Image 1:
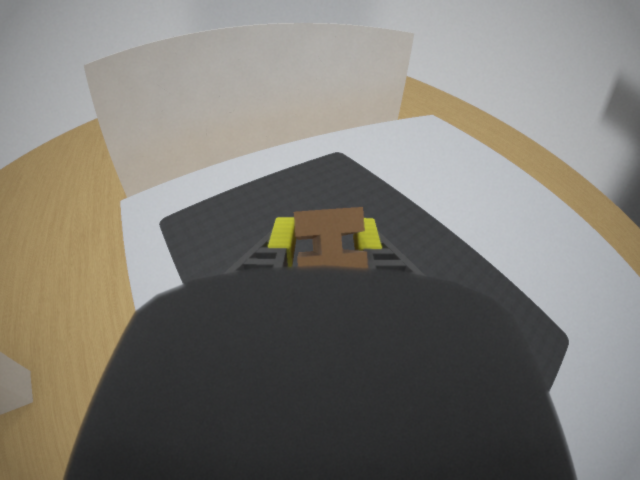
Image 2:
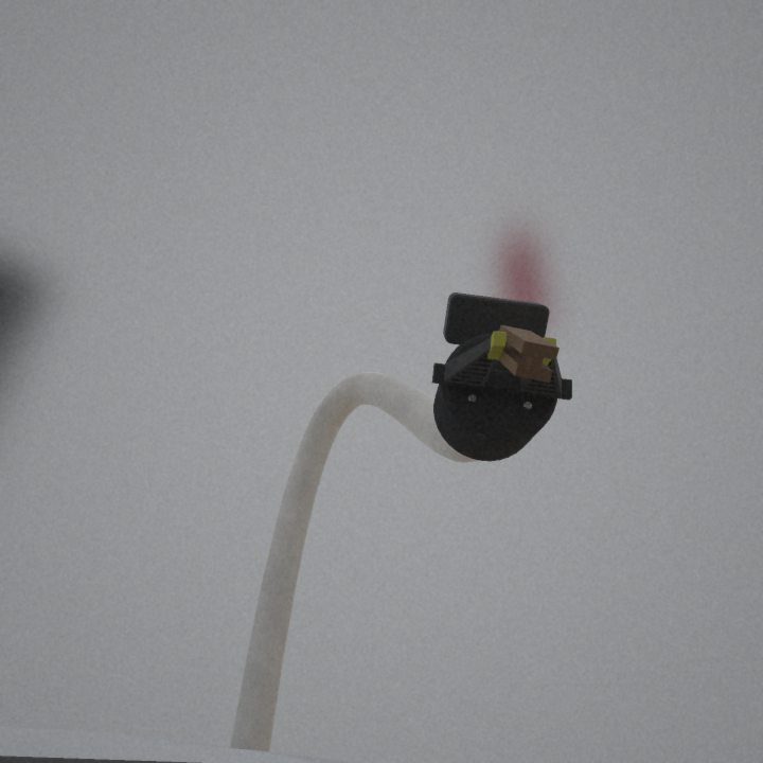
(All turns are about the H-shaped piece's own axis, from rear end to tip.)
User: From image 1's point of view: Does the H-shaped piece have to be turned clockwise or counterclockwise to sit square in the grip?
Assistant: Clockwise
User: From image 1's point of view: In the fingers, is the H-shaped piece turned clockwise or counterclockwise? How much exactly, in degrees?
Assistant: Counterclockwise, 5°
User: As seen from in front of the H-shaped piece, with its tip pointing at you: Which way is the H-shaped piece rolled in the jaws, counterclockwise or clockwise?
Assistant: Clockwise
